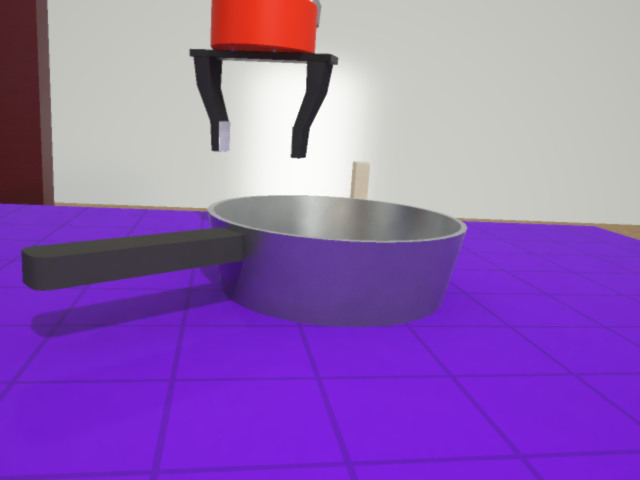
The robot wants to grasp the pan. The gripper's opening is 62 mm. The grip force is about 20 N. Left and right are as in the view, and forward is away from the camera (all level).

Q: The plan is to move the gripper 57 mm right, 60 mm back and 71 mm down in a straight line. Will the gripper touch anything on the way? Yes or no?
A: Yes
